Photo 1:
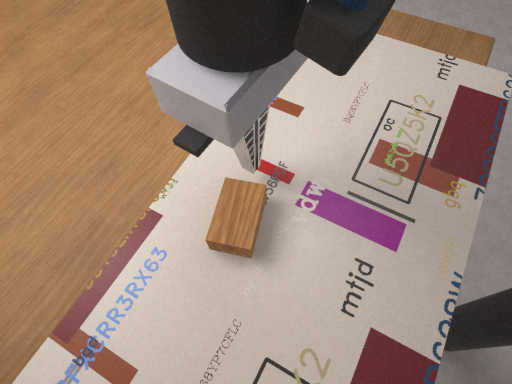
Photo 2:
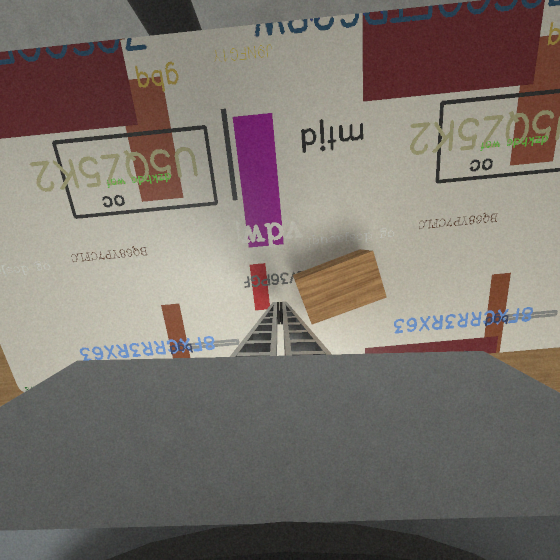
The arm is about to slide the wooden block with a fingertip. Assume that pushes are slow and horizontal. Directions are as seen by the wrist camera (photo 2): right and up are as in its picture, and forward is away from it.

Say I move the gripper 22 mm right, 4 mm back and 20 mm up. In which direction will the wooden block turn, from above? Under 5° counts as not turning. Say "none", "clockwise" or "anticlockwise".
clockwise

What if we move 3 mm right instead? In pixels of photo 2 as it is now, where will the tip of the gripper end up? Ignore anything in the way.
(283, 309)

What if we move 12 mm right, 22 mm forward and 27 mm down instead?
(292, 335)

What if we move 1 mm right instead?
(281, 309)
